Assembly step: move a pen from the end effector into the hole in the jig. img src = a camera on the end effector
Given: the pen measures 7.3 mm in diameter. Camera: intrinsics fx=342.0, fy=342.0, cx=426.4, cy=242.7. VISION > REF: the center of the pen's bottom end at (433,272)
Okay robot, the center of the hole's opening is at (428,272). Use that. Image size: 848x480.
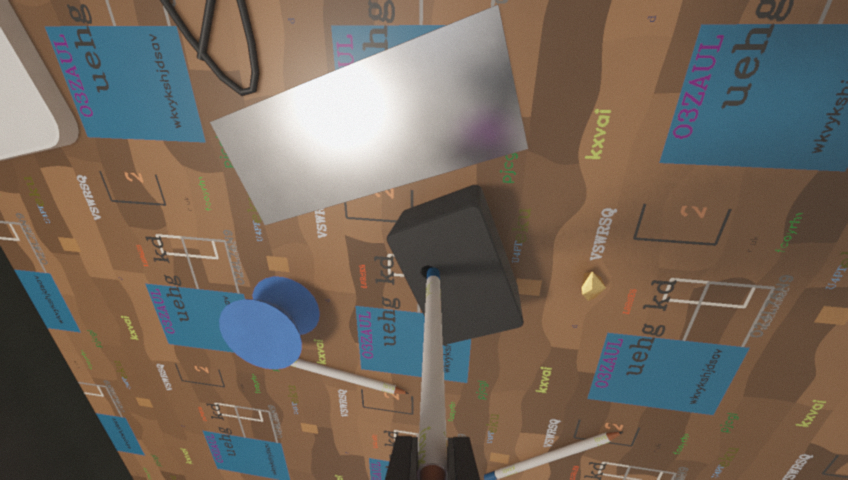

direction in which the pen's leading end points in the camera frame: [0.02, -0.29, 0.96]
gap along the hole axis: 2.5 mm
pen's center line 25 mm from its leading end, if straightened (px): (427,296)
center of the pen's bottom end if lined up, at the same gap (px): (427,274)
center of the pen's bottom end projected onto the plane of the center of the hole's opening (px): (433,270)
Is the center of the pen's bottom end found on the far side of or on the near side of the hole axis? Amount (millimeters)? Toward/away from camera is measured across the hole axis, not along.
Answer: 2.4 mm to the near side
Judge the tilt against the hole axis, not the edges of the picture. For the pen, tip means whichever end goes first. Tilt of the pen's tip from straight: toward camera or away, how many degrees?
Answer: Away, 10°
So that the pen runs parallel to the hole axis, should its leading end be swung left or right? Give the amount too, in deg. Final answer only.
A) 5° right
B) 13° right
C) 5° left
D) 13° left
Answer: A
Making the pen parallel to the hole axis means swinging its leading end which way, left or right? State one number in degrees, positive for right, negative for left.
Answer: 5
